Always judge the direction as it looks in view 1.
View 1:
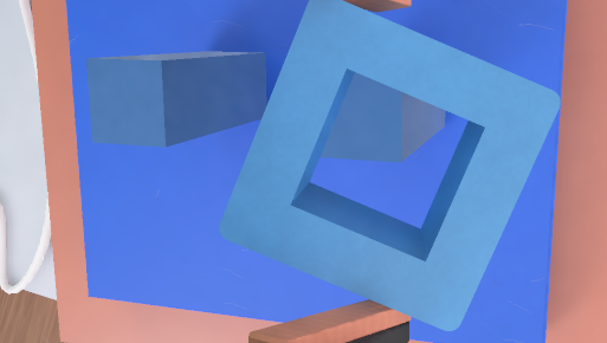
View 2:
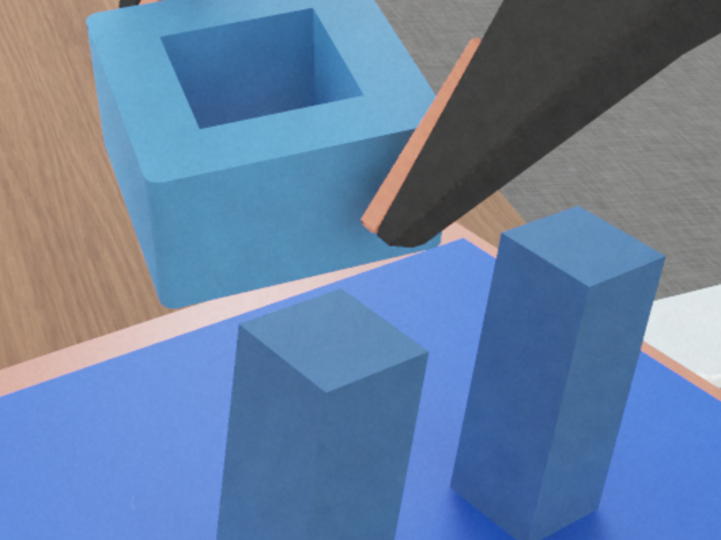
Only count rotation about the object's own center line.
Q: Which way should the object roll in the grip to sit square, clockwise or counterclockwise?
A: Counterclockwise
